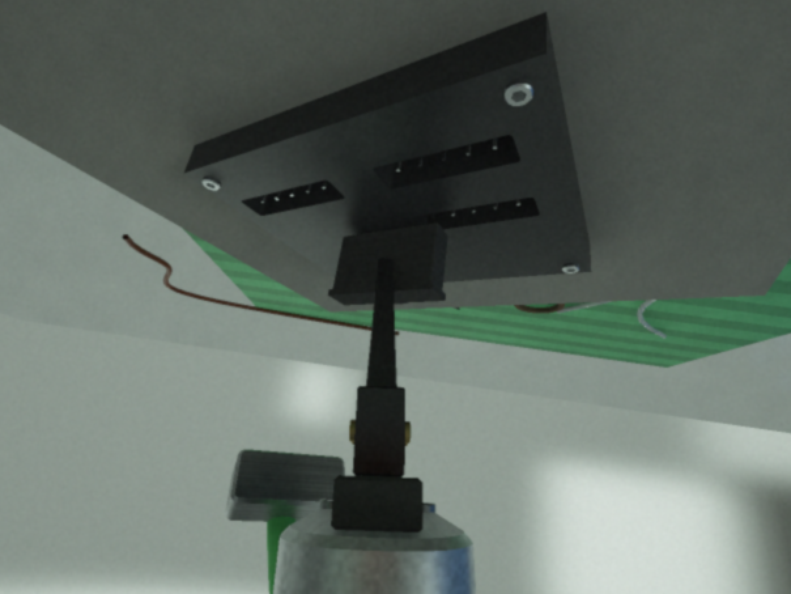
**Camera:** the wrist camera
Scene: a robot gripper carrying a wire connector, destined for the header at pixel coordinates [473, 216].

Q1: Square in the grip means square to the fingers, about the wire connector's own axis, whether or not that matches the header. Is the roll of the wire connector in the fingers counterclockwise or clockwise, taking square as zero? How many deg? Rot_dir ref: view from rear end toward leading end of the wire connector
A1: Counterclockwise, 29°
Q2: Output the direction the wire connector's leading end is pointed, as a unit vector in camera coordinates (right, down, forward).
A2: [0.15, -0.92, 0.36]
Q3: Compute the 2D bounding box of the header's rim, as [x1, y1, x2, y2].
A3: [411, 196, 540, 232]
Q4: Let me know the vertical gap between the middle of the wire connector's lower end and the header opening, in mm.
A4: 2.0 mm
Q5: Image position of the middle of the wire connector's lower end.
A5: (393, 236)
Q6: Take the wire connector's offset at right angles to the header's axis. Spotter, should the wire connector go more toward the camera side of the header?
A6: Yes
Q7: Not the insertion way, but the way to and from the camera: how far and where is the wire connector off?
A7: 12.6 mm too far from the camera
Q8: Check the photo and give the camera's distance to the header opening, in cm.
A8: 11.6 cm
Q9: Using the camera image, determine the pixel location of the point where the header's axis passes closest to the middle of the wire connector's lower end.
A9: (472, 222)
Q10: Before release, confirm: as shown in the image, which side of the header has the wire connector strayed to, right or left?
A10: Left
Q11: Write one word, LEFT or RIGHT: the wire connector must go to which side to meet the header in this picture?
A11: RIGHT
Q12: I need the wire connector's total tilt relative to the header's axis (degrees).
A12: 0°
